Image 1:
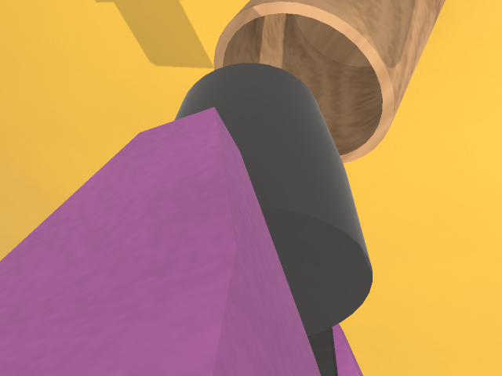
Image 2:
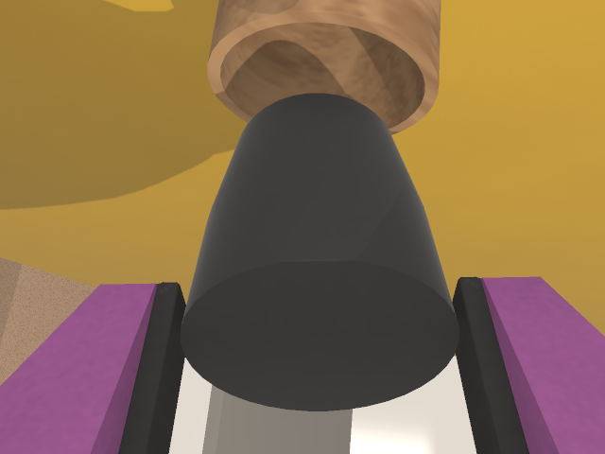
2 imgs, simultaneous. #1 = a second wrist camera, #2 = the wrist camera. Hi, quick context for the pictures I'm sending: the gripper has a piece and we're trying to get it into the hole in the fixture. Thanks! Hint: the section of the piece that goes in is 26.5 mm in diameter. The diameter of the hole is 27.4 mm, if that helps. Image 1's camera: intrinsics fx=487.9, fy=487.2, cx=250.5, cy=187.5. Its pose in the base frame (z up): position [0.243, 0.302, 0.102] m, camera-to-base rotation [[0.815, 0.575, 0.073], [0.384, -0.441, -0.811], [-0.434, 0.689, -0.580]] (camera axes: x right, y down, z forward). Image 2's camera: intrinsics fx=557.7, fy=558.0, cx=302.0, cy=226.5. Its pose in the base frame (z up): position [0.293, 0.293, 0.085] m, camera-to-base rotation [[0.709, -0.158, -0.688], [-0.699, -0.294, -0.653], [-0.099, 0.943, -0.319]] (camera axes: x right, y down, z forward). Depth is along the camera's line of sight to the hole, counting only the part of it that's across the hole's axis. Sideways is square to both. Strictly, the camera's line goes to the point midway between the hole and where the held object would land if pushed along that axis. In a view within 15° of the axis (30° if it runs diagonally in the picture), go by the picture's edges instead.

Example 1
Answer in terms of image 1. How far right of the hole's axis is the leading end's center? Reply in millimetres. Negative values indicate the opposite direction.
-3.6

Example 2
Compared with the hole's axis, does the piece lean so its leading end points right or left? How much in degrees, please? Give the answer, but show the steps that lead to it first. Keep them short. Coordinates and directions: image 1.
Leading end at (249, 124)
10 mm back along its center line: (249, 168)
If it were straight, that would be at (219, 166)
The difference has a component of 25.5 px right
At about 6.95 px/mm, that's 25.5 / 6.95 = 3.7 mm
Its tail end leans asin(3.7 / 10) = 22° that way, so its leading end points left
So: Left, 22 deg

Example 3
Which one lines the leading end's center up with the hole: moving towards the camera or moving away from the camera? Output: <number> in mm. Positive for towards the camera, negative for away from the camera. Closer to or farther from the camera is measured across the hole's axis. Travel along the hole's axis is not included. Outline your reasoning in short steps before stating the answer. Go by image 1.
Image 1: leading end at (249, 124), hole at (298, 93)
Image 2: leading end at (315, 161), hole at (321, 90)
Let g be the gap along the axis, d the offset away from image 1's camera, and s the offset to the right in image 1
s ≈ -3.6 mm
In image 1 it looks 8.0 mm out along the axis: 0.67 g + 0.74 d + 0.02 s = 8.0
In image 2 it looks 0.2 mm across the axis (right is positive): 0.74 d + 0.68 s = 0.2
Solving: g = 8.1 mm, d = 3.6 mm
So: 3.6

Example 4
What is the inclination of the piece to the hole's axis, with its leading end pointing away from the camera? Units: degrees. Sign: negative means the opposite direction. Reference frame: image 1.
15
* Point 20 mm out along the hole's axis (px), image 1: (243, 177)
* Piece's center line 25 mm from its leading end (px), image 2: (318, 309)
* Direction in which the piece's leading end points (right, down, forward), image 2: [0.00, -0.72, 0.69]
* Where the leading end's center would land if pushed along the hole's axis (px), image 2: (320, 109)
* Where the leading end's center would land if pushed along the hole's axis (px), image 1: (271, 94)
